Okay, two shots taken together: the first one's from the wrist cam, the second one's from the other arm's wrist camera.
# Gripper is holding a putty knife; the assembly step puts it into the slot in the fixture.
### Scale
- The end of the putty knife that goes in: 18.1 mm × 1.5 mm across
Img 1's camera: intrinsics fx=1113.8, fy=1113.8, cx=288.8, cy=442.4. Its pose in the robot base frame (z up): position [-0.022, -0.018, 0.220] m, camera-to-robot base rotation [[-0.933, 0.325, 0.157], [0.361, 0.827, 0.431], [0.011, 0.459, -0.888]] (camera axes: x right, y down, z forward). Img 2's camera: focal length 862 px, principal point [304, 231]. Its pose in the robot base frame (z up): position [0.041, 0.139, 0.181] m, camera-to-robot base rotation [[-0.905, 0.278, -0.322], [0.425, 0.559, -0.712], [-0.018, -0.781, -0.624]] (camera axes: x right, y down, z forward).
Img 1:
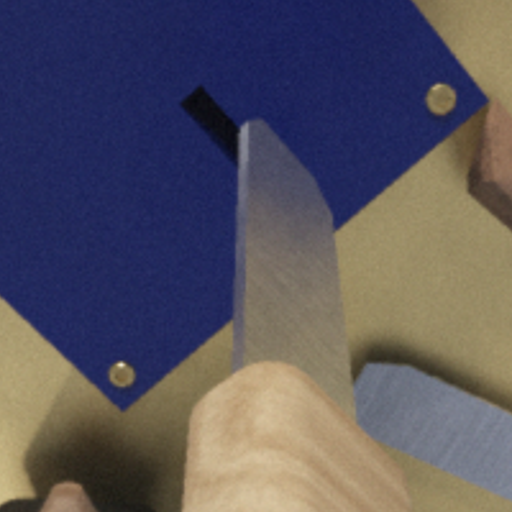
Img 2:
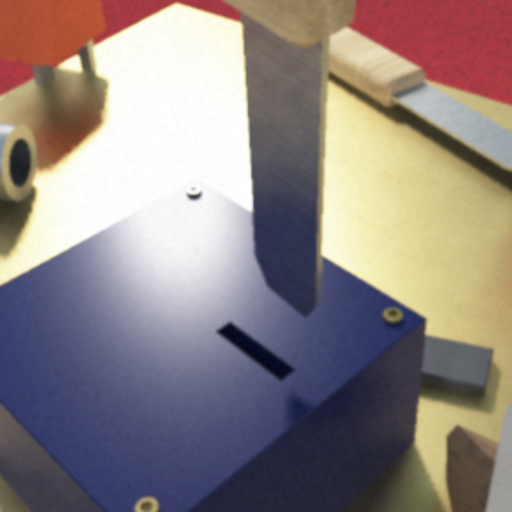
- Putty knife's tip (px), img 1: [286, 150]
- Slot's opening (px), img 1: [236, 146]
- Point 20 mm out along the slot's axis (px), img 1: [232, 178]
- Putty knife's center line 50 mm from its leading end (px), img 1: [295, 329]
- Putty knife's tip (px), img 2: [287, 301]
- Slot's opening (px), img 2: [254, 350]
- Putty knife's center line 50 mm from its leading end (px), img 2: [284, 119]
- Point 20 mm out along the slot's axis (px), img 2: [249, 281]
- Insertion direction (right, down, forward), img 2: [0.02, 0.78, 0.62]
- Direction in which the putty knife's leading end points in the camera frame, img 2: [-0.01, 0.67, 0.75]
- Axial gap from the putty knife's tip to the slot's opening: 12 mm
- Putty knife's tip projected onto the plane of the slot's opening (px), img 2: [289, 340]
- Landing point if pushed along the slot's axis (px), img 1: [285, 132]
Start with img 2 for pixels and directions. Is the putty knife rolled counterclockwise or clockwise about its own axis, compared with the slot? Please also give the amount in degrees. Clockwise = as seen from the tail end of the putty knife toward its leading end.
Clockwise, 1°
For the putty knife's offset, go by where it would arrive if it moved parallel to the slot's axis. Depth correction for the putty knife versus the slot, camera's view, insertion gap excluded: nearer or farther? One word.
nearer
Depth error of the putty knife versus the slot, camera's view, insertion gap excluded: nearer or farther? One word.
farther
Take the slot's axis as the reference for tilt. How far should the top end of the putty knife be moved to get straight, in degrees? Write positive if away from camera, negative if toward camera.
+10°
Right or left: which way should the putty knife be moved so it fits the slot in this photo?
left
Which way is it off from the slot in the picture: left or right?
Right
